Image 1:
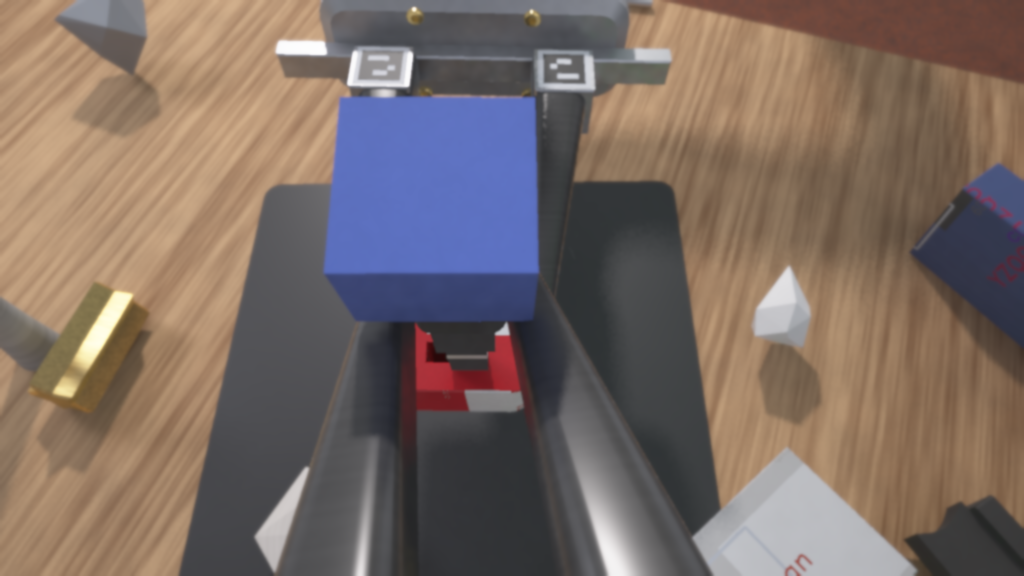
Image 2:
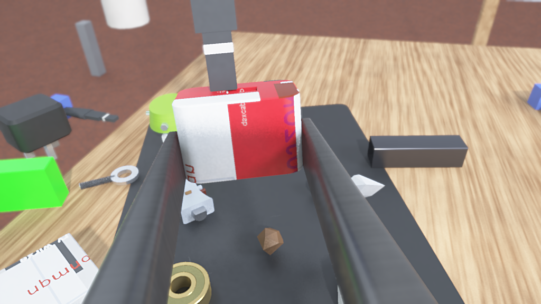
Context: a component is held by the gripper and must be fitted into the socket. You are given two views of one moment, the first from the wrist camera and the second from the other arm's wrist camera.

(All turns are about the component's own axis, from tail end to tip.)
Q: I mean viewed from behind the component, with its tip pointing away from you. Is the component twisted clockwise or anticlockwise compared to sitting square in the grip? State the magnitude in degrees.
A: 8 degrees clockwise
